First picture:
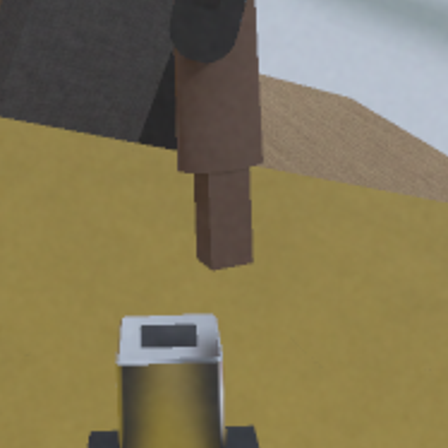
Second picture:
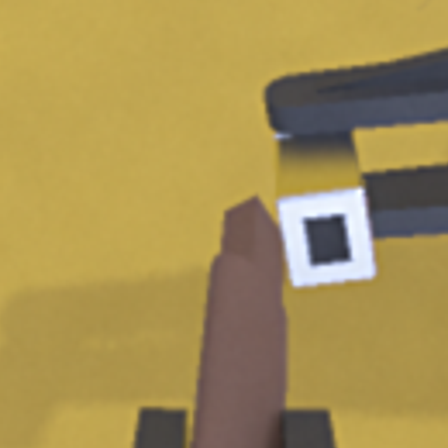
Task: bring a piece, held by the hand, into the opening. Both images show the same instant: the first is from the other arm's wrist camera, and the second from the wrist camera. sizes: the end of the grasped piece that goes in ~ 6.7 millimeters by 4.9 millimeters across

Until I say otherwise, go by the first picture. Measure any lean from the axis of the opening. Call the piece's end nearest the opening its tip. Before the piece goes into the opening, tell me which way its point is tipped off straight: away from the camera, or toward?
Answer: Toward
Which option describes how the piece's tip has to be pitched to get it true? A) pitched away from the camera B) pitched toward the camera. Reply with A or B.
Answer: A
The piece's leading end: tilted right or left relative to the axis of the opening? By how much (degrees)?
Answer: 0°
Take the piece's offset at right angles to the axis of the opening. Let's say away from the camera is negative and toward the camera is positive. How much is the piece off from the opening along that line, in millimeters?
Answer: -8.9 mm
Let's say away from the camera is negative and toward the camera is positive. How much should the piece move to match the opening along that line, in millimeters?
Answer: +8.9 mm
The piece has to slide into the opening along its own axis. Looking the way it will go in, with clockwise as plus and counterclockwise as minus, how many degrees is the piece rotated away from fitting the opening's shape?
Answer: -22°
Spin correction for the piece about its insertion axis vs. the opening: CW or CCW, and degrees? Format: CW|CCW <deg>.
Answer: CW 22
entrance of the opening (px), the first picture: [168, 335]
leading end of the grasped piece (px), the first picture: [224, 261]
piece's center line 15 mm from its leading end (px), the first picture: [220, 156]
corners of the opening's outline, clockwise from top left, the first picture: [140, 325], [195, 323], [198, 346], [139, 348]
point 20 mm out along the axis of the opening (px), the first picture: [162, 185]
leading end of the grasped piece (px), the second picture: [254, 221]
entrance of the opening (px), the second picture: [327, 240]
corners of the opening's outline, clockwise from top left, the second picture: [301, 218], [345, 212], [352, 262], [309, 267]
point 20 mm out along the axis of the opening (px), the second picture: [340, 355]
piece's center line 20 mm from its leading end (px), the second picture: [246, 341]
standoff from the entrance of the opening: 6.0 mm
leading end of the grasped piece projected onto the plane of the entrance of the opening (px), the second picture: [254, 192]
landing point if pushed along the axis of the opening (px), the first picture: [226, 303]
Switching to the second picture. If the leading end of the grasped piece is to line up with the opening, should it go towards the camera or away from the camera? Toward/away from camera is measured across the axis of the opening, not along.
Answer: away
